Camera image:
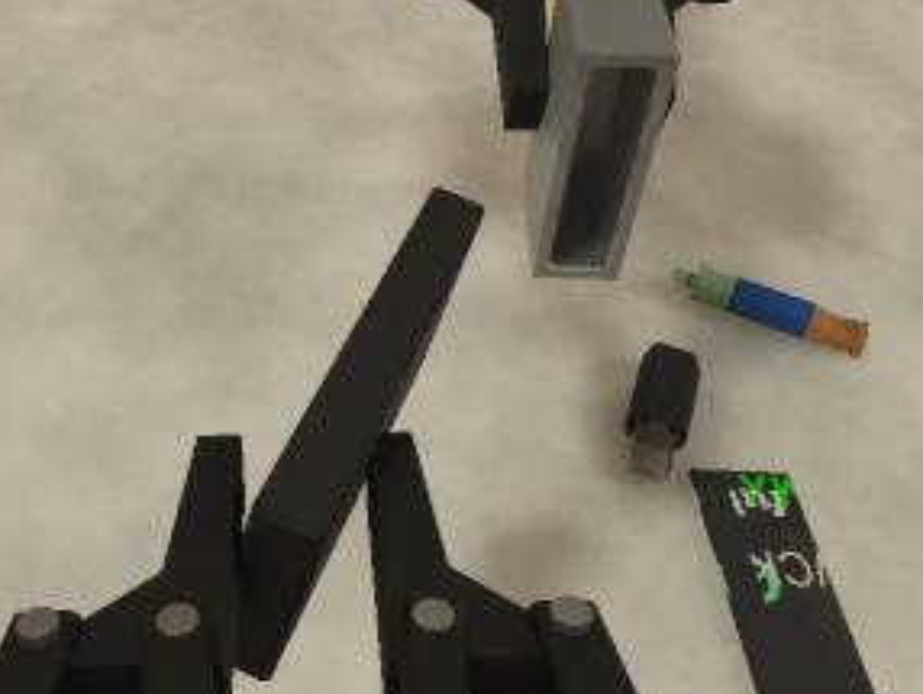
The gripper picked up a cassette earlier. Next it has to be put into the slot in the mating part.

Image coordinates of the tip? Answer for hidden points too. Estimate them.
[428, 280]

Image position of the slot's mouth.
[599, 177]

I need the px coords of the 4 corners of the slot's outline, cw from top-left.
[592, 68], [659, 70], [605, 269], [549, 267]

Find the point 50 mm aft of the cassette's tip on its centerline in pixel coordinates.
[318, 492]

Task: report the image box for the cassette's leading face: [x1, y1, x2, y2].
[382, 187, 481, 360]

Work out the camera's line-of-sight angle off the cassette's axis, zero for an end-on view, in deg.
43°

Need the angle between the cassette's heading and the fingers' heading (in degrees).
27°

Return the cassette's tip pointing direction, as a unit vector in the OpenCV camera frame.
[0.38, -0.61, 0.70]

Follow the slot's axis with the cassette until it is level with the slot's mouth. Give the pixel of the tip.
[427, 253]

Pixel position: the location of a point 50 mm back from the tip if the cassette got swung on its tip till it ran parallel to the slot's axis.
[431, 527]

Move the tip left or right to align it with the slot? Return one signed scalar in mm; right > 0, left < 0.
30.7

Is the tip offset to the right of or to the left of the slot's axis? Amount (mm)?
Left, 30.7 mm

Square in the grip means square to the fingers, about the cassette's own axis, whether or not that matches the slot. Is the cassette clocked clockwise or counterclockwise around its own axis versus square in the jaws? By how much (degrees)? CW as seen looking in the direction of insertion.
Clockwise, 12°

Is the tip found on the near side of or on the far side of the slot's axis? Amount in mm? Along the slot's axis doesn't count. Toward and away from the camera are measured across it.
Far side, 13.4 mm

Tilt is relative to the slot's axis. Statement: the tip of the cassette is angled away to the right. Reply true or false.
true

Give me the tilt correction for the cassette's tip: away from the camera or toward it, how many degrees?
Toward the camera, 8°

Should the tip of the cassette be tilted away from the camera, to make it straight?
No

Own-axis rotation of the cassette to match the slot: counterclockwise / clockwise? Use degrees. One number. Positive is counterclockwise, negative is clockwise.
11

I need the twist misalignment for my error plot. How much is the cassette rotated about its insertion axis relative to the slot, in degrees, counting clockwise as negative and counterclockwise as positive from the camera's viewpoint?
-11°

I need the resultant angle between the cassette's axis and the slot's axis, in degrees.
20°
